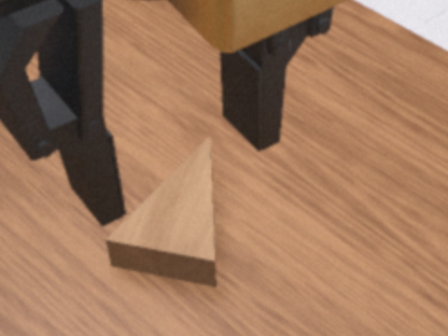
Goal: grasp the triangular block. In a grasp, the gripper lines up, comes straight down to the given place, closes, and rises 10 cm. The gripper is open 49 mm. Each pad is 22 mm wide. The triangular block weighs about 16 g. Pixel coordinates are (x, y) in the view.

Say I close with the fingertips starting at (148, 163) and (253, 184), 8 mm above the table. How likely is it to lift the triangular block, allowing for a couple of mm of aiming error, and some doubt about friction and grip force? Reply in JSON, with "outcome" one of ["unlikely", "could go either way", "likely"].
{"outcome": "likely"}
